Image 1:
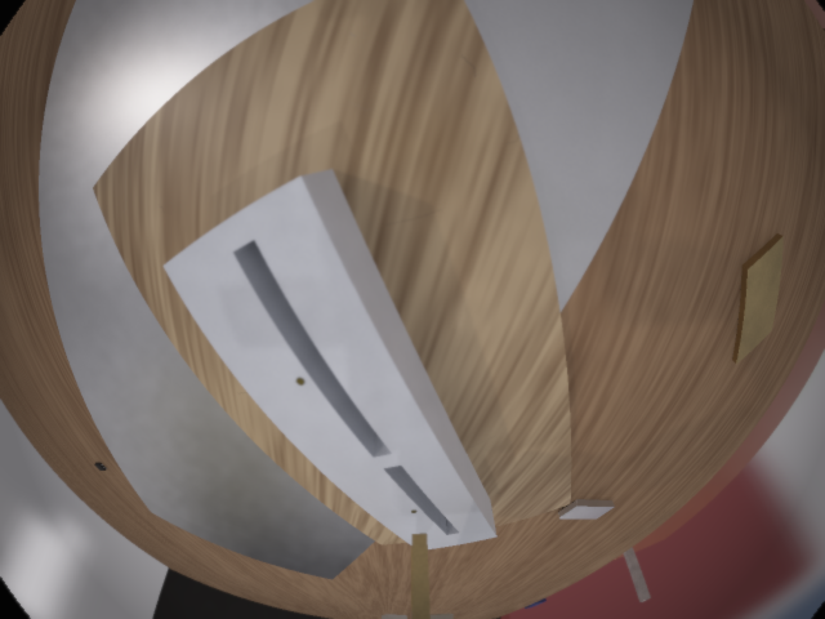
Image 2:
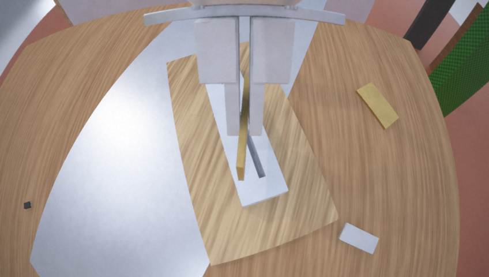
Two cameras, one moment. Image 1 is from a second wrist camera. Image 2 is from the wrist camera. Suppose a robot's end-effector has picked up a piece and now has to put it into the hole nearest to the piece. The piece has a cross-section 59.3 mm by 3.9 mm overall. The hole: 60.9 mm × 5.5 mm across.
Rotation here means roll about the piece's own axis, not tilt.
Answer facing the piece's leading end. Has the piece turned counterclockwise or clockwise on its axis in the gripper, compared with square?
counterclockwise

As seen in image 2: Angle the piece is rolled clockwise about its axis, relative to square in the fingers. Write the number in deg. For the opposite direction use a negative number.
4

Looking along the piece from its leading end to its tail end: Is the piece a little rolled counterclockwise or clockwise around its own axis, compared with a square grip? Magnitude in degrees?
counterclockwise, 4 degrees

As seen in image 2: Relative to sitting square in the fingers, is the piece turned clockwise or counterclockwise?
clockwise
